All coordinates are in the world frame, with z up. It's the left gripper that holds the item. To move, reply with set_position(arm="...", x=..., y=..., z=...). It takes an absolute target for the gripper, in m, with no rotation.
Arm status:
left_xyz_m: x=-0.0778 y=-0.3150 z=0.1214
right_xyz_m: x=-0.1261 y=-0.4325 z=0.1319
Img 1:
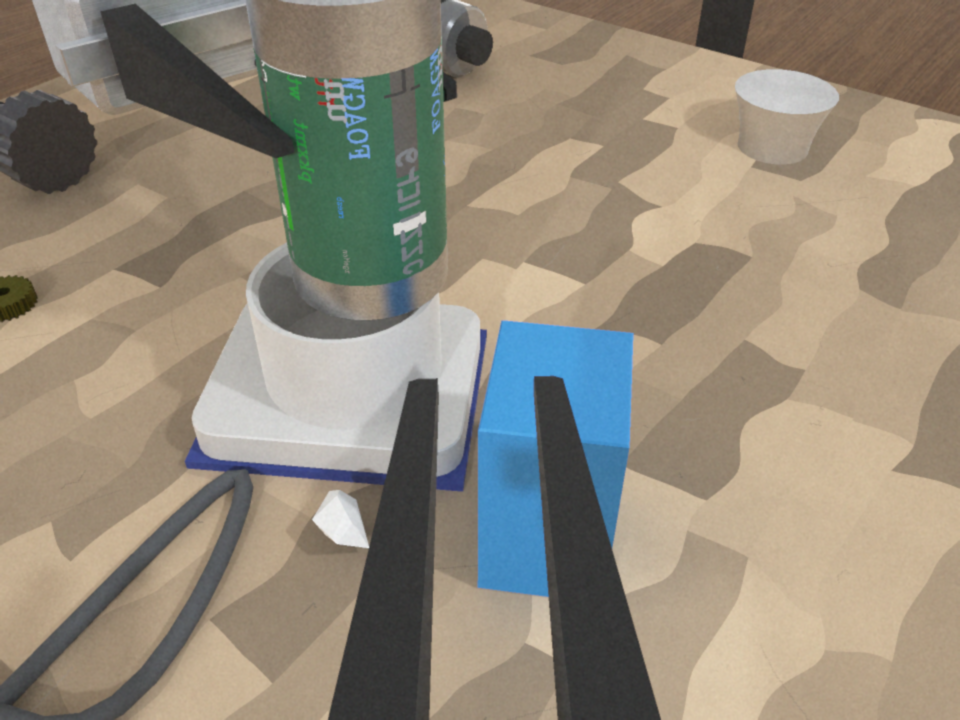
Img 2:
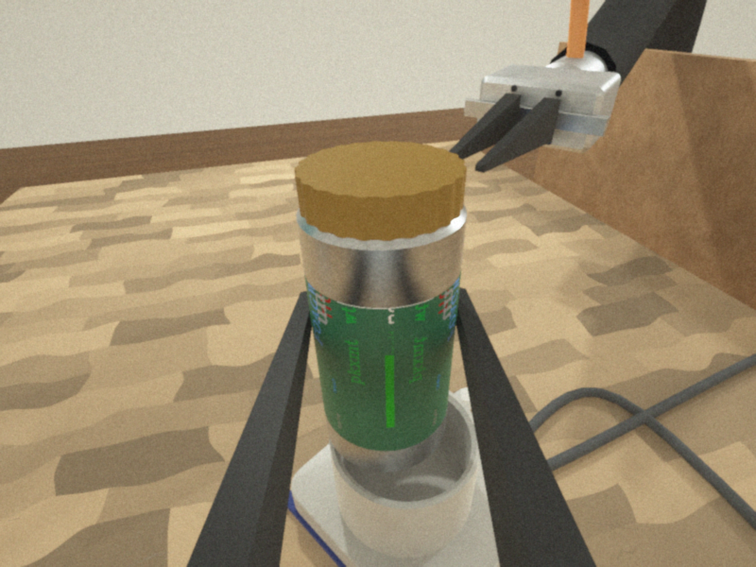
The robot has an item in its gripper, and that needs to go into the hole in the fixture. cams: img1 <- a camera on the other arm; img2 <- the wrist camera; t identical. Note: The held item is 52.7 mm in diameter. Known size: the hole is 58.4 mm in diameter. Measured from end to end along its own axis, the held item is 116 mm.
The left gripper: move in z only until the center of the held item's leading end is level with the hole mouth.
set_position(arm="left", x=-0.0778, y=-0.3150, z=0.1195)
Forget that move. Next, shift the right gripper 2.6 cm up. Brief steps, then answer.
Now at x=-0.1261 y=-0.4325 z=0.1319
Move by x=0.0000 y=0.0000 z=0.0260
x: -0.1261 + 0.0000 = -0.1261
y: -0.4325 + 0.0000 = -0.4325
z: 0.1319 + 0.0260 = 0.1579
Final answer: set_position(arm="right", x=-0.1261, y=-0.4325, z=0.1579)
